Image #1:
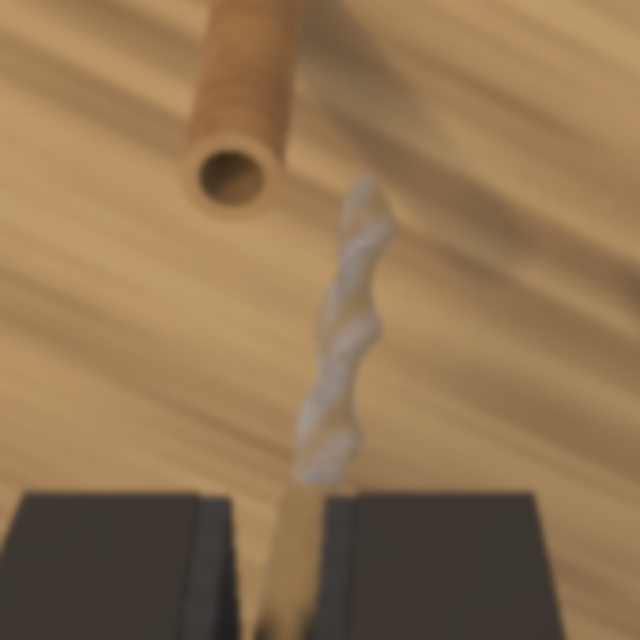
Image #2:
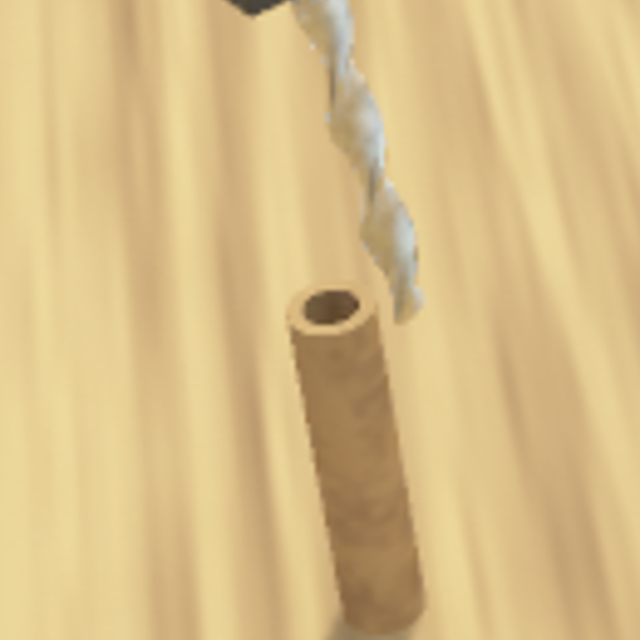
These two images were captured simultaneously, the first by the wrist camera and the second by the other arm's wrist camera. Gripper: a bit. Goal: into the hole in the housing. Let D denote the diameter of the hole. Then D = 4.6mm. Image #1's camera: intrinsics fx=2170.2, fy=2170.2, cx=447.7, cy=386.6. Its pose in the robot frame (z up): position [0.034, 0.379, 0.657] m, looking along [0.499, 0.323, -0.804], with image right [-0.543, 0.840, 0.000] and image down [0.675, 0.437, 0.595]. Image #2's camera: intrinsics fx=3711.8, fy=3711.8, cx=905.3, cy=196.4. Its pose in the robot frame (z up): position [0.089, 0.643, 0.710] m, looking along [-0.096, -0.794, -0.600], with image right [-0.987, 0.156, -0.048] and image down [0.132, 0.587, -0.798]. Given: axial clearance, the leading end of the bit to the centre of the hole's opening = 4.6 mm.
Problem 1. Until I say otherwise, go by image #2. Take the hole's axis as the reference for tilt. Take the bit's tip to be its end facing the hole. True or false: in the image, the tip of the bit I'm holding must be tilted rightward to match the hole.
False
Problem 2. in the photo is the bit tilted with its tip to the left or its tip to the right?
right
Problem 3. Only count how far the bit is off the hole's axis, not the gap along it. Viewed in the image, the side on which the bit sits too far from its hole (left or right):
Right
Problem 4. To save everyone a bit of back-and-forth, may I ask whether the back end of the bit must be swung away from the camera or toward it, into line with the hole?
Toward
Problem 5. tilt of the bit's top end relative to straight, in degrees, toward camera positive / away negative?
-2°
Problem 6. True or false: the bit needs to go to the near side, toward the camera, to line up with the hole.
False
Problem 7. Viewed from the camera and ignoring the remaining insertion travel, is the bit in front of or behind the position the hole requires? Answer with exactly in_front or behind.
in_front
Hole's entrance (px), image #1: (231, 178)
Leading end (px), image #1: (373, 197)
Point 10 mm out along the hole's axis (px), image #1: (218, 259)
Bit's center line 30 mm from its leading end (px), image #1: (315, 510)
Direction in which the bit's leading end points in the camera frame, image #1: [0.08, -0.65, 0.76]
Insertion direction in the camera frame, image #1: [0.00, -0.59, 0.80]
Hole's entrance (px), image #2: (330, 307)
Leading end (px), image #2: (409, 309)
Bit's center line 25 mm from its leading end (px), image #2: (330, 40)
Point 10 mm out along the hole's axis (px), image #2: (312, 206)
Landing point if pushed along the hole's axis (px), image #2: (417, 355)
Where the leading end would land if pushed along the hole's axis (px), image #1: (375, 162)
